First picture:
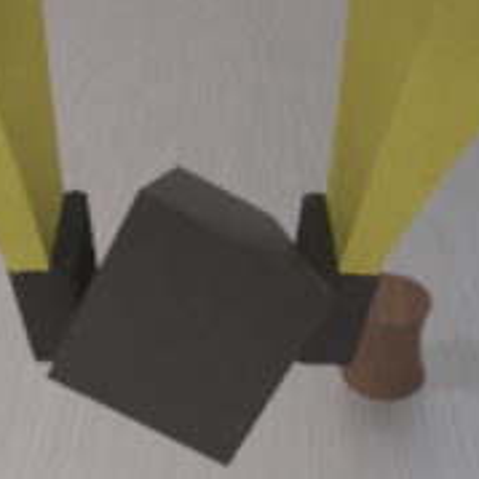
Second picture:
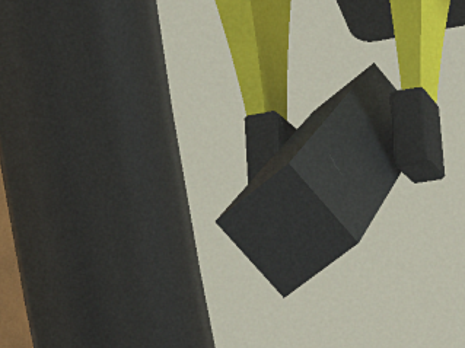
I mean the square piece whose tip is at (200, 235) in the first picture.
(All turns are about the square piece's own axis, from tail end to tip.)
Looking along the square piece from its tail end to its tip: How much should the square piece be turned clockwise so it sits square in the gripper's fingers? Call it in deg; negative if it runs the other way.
-27.9

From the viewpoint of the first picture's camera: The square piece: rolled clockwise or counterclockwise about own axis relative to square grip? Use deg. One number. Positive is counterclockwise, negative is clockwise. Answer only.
-27.9

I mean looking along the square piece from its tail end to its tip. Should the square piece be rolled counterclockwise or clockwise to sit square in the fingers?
Counterclockwise
